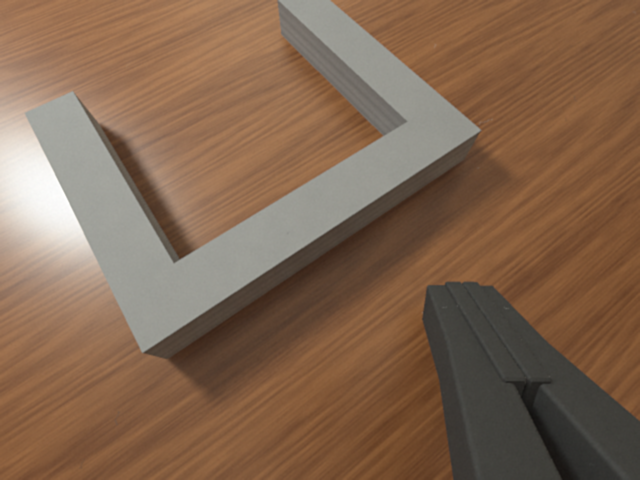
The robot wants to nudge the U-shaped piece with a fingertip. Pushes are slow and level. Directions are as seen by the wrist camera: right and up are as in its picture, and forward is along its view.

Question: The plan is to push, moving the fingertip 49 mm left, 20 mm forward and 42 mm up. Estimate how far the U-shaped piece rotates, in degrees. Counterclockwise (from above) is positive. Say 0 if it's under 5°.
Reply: 0

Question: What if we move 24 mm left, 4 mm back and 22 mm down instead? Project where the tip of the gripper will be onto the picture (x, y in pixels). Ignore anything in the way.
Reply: (379, 381)
